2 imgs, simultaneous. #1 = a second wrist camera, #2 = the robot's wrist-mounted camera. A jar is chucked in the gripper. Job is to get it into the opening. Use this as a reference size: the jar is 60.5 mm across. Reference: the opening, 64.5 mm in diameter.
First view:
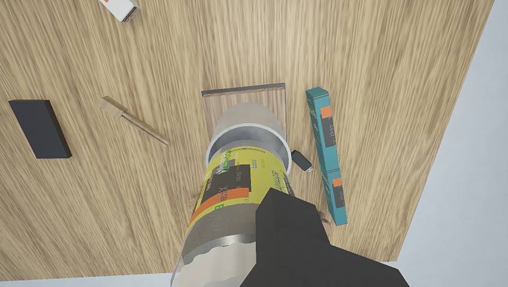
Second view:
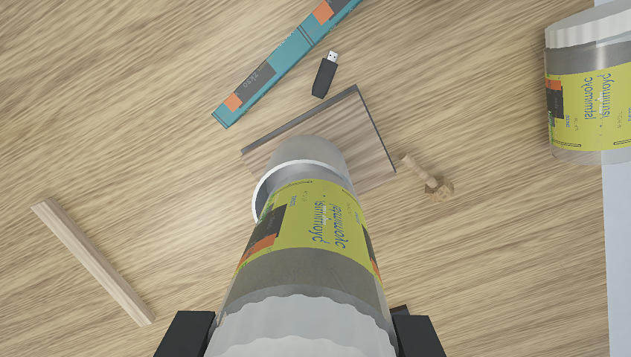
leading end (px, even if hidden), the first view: (246, 174)
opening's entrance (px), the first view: (248, 163)
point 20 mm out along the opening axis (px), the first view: (248, 177)
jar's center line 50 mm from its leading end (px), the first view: (247, 220)
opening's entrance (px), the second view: (304, 209)
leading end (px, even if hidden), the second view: (313, 214)
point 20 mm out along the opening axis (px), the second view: (303, 226)
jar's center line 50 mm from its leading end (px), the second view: (309, 270)
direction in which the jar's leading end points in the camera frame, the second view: [0.03, -0.40, 0.92]
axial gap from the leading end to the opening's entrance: 7.4 mm
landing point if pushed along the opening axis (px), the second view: (313, 209)
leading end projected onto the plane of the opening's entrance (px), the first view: (246, 169)

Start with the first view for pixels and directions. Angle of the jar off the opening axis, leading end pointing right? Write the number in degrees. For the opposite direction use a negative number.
-1.0

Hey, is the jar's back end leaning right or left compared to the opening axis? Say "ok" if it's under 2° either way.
ok

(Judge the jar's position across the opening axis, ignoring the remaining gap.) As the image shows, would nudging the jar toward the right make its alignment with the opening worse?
No

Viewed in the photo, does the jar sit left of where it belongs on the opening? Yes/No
Yes

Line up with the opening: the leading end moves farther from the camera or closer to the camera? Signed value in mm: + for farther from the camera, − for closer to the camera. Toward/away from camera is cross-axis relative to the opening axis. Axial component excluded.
-5.5

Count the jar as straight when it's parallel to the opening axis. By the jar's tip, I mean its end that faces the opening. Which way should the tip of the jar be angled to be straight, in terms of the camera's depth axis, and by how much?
Toward the camera, 1.8°

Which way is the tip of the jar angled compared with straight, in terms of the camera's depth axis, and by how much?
Away from the camera, 1.8°
